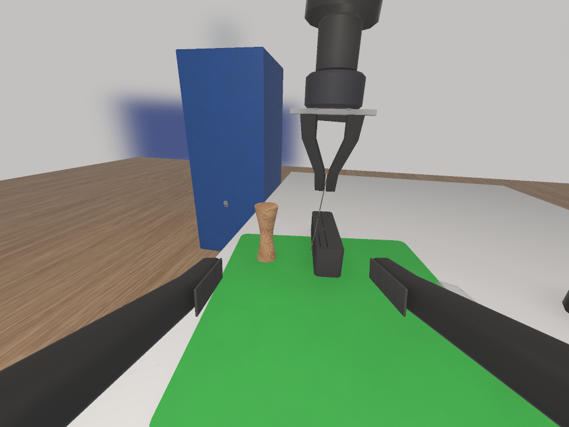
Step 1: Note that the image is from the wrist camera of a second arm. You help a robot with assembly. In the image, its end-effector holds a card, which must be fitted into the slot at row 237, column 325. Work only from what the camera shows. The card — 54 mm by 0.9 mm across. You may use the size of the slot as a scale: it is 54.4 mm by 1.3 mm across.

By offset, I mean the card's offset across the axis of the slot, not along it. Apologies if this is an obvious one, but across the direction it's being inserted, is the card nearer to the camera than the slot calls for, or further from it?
nearer
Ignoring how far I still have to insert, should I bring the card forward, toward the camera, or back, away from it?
I should bring it back.
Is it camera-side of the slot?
Yes.
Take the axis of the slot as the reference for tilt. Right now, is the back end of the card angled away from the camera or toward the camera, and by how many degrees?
Away from the camera, 15 degrees
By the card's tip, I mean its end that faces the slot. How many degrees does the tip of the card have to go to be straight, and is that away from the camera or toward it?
15°, away from the camera
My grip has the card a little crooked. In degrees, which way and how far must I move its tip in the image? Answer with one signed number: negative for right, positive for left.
-7°
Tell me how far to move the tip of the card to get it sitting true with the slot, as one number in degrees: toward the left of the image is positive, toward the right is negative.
-7°
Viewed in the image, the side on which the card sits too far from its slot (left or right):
Left
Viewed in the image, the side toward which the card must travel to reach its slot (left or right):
Right
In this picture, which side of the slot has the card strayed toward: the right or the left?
It has strayed toward the left.
